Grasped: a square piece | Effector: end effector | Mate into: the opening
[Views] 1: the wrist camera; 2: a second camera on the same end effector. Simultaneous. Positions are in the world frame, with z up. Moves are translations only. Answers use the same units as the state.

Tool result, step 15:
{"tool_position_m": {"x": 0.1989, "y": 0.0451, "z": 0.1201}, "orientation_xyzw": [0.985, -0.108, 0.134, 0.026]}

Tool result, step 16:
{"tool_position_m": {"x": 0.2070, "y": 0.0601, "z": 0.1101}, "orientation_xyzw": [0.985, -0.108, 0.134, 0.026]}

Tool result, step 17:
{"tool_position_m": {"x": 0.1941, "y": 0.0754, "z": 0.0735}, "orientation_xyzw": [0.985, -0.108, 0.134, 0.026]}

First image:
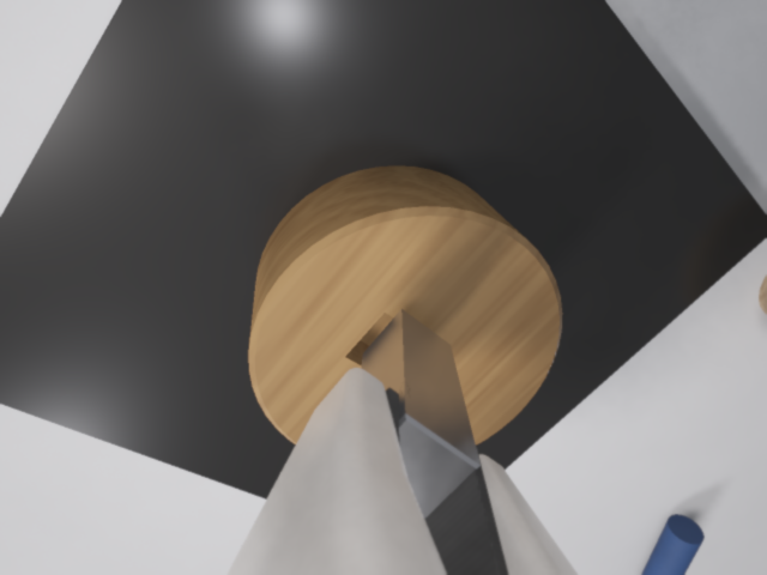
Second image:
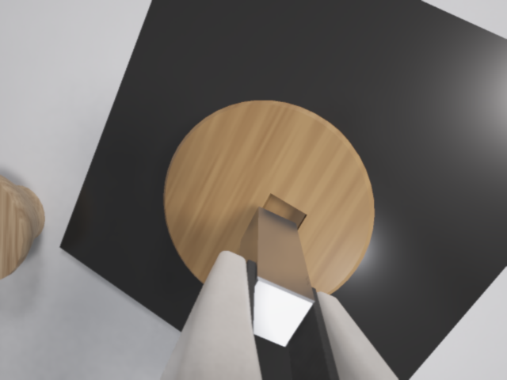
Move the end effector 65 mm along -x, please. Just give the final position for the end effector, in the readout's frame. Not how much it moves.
{"x": 0.1291, "y": 0.0754, "z": 0.0735}
